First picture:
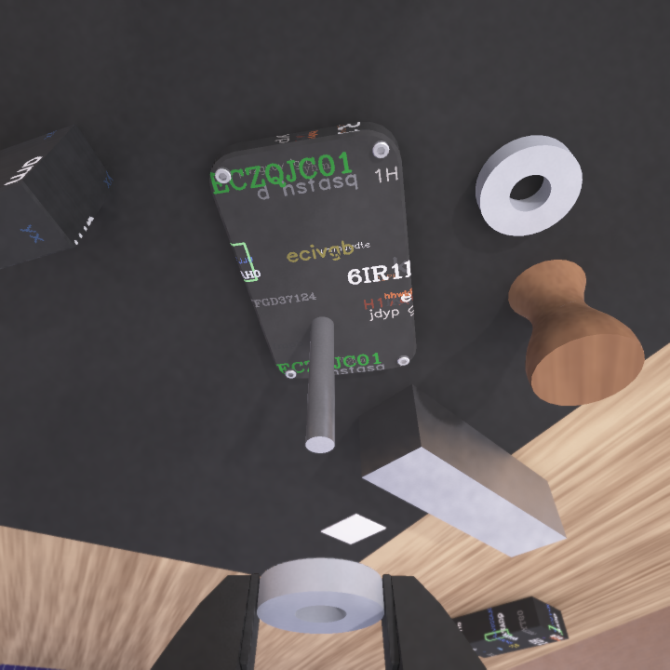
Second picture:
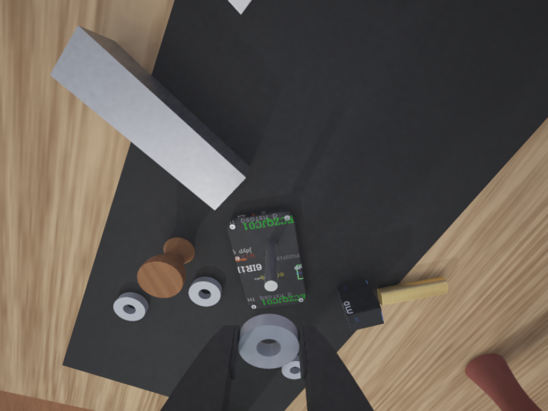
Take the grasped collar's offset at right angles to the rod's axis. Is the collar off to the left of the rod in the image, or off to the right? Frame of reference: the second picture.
It's off to the left.
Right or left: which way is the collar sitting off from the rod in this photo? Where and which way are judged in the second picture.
left
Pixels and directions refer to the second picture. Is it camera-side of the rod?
Yes.
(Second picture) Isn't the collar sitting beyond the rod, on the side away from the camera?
No
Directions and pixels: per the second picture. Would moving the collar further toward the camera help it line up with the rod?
No
